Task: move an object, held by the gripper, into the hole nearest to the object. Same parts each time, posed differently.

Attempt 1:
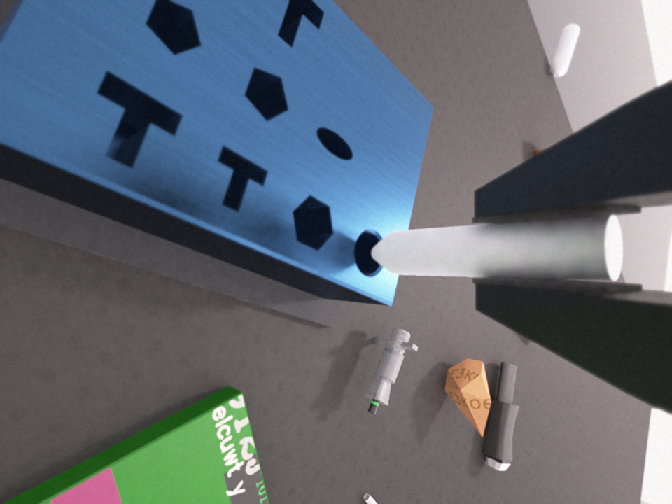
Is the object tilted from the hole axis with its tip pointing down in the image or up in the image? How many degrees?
0°

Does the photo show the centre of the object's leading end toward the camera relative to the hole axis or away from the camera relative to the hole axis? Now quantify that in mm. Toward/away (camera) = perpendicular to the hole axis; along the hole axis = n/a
0 mm
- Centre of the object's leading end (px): [375, 253]
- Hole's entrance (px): [370, 253]

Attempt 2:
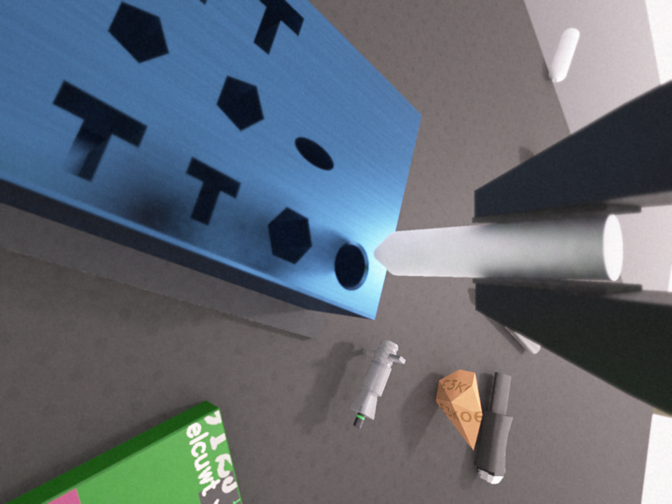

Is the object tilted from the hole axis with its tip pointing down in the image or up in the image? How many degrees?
1° down

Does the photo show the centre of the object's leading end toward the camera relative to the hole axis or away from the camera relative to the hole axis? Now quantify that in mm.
9 mm away
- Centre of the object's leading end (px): [377, 253]
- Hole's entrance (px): [352, 265]

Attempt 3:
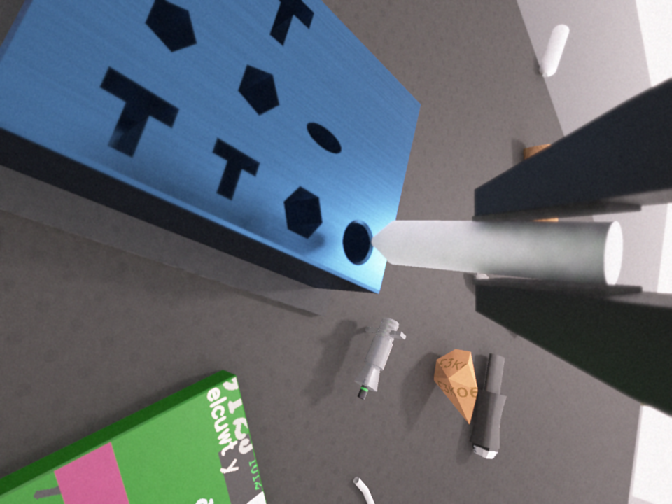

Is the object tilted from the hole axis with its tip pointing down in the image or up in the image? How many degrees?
4° up

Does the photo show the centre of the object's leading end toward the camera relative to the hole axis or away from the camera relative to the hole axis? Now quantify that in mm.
2 mm toward
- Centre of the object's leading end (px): [376, 241]
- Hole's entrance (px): [358, 242]

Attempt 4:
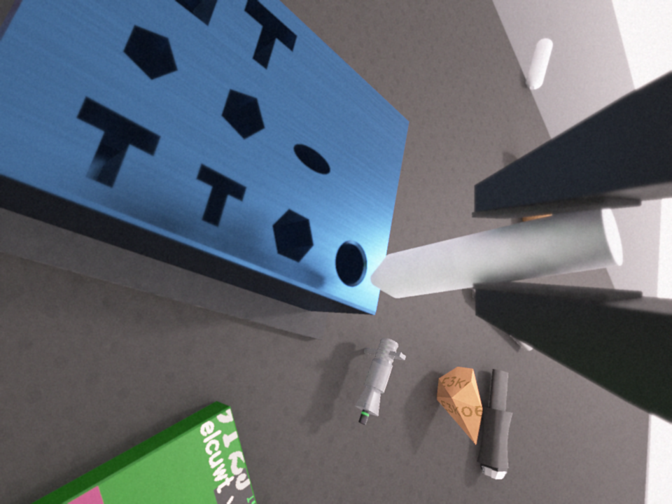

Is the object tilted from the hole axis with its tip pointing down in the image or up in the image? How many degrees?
7° down

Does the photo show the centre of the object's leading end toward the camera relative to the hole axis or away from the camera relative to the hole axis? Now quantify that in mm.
0 mm
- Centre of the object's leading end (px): [374, 279]
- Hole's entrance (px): [351, 263]
